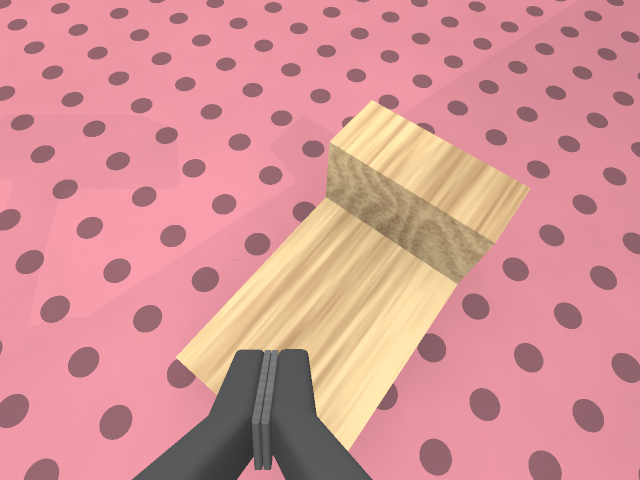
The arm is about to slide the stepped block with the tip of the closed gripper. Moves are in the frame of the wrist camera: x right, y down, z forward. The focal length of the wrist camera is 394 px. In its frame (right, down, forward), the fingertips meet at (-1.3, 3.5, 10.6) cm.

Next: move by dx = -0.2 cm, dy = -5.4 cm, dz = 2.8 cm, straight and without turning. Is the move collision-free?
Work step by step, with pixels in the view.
Path of the gripper's tip: (272, 370) to (275, 185)
Height above the table: 3.1 cm to 3.1 cm
Nothing is in the way.
Answer: Yes.
